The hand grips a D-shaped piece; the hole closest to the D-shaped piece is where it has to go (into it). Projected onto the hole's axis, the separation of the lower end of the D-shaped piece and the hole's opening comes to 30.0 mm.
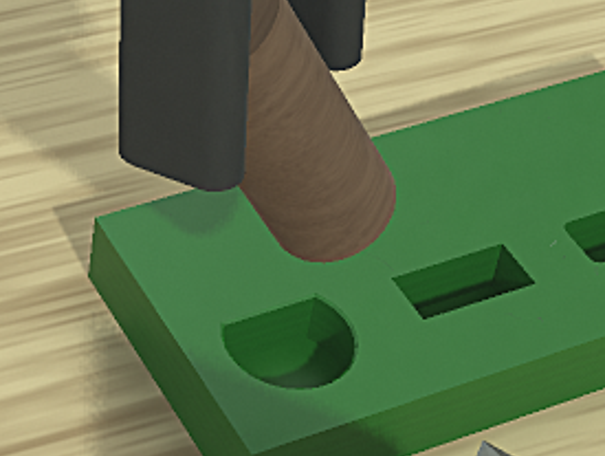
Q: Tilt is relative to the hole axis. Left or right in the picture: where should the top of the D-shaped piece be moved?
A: Right
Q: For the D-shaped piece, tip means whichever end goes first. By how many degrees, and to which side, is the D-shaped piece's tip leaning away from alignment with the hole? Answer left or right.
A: 25 degrees, right
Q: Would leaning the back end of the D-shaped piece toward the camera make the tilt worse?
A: Yes
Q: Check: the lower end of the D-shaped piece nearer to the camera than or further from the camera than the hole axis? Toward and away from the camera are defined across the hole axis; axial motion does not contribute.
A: Nearer
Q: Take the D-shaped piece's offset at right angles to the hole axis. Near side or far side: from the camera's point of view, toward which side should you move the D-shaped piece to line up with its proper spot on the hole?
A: Far side
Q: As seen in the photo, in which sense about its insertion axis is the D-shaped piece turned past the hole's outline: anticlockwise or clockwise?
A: anticlockwise
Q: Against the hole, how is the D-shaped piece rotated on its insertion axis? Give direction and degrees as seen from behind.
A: Anticlockwise 32°
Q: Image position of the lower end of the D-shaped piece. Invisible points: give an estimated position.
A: [332, 204]
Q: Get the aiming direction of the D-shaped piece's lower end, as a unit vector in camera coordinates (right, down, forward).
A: [0.44, 0.58, 0.69]
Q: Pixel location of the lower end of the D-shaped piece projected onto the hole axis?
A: [319, 185]
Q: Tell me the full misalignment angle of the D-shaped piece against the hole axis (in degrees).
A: 31 degrees
